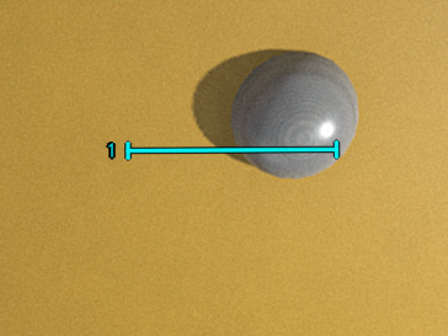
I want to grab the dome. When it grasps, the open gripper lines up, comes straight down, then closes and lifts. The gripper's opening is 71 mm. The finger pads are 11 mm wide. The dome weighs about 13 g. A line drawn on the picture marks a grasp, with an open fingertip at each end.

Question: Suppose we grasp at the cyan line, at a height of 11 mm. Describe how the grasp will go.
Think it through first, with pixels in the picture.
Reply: Open fingertips: [128, 150] and [336, 149]
Way in: a finger hits the dome at [342, 143].
Answer: A finger hits the dome on the way in.
